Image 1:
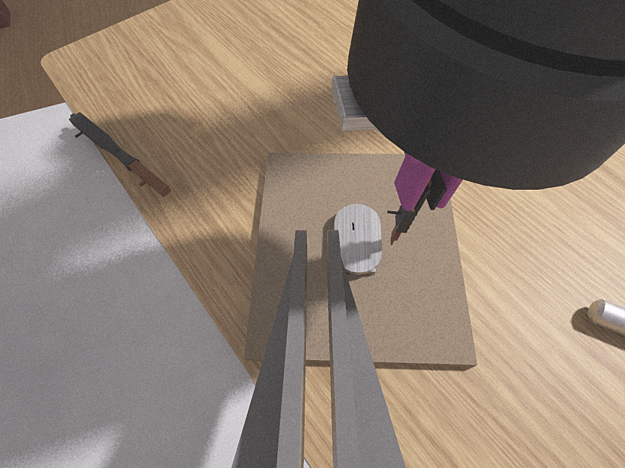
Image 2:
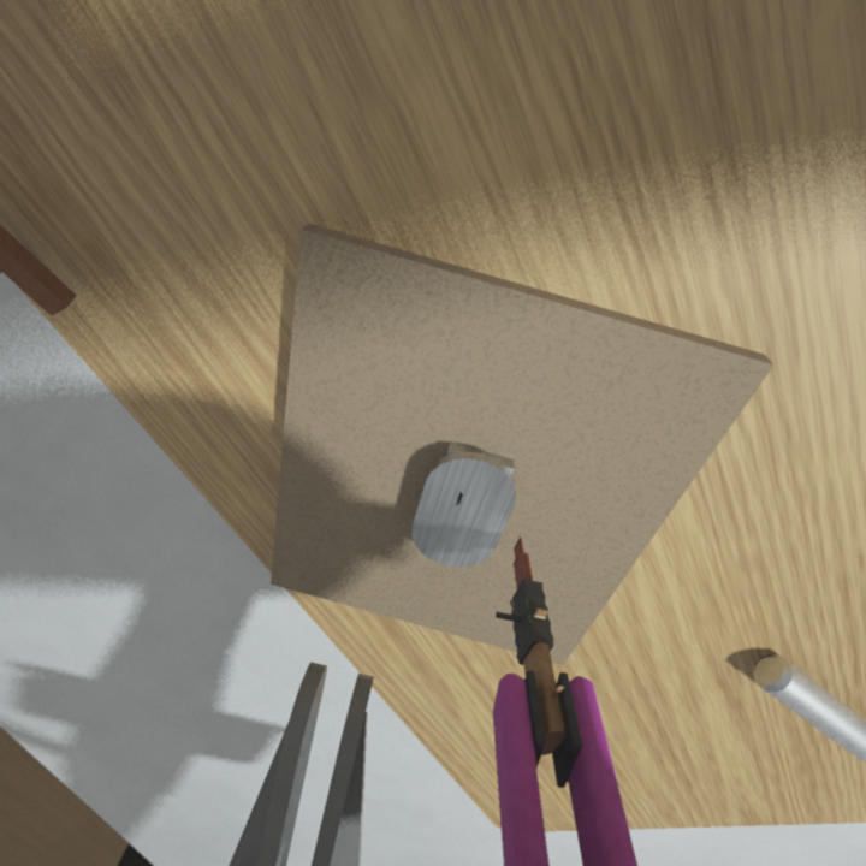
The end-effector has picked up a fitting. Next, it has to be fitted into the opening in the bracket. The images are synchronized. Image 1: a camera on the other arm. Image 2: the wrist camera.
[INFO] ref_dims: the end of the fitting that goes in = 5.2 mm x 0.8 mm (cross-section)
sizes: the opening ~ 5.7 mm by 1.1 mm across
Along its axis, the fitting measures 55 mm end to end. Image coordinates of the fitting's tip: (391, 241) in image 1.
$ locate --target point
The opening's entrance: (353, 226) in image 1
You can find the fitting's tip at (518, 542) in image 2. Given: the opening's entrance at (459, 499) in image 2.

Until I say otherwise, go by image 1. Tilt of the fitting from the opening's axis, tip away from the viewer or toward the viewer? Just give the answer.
Toward
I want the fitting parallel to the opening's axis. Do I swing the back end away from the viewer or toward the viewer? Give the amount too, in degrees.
Toward, 4 degrees
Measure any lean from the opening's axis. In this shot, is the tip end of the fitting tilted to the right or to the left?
It's tilted to the left.
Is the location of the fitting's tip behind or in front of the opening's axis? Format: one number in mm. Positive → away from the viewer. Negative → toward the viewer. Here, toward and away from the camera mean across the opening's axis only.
-4.6
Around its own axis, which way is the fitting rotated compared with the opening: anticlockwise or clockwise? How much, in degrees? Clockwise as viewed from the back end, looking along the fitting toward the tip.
Clockwise, 3 degrees
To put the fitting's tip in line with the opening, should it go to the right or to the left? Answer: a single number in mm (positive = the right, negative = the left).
-21.6
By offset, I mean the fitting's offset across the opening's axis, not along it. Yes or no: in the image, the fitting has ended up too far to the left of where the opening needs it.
No
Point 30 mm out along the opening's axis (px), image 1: (357, 195)
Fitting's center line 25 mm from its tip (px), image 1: (405, 216)
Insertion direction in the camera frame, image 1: [0.03, 0.48, 0.88]
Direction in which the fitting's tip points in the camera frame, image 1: [-0.09, 0.51, 0.86]
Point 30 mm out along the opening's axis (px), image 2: (446, 585)
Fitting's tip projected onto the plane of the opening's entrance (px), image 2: (518, 541)
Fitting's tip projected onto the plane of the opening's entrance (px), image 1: (391, 242)
